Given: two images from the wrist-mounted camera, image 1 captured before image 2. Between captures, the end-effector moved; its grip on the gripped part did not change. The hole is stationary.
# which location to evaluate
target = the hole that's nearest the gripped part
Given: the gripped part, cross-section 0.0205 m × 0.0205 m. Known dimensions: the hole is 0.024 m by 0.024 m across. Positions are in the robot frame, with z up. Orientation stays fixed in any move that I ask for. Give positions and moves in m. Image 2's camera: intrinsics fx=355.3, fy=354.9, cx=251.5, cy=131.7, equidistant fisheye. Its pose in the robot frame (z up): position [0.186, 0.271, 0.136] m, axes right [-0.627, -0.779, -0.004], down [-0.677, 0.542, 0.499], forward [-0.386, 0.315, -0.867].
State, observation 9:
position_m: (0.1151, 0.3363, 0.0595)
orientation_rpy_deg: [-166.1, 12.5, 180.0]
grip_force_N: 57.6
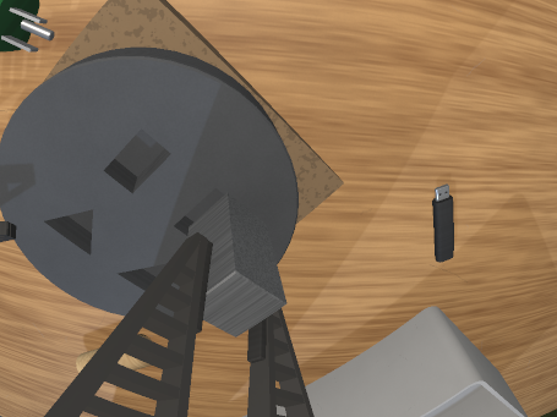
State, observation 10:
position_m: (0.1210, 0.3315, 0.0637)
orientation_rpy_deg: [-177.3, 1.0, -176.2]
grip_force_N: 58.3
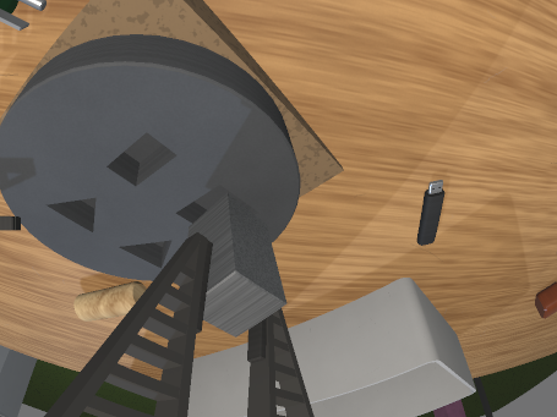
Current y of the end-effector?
0.3315 m
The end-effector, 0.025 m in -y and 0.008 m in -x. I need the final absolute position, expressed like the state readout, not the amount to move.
(0.1130, 0.3065, 0.0637)
